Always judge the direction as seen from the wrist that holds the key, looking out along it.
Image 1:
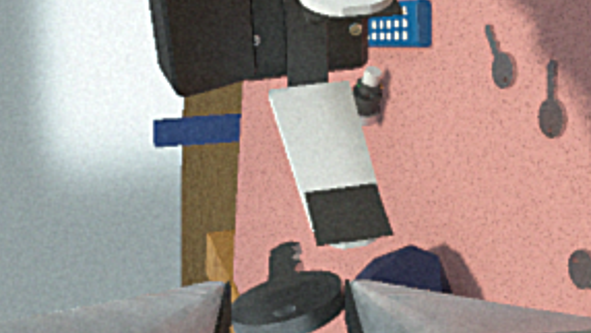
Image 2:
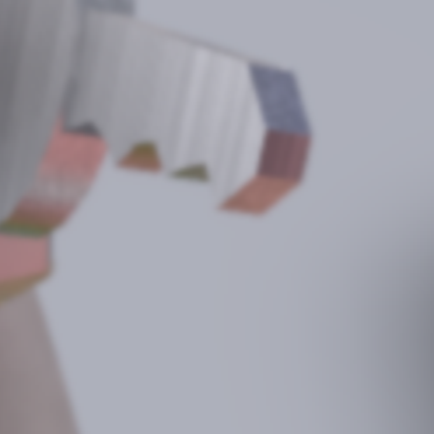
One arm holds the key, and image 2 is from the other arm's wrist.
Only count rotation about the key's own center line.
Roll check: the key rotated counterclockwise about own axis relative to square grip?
Yes
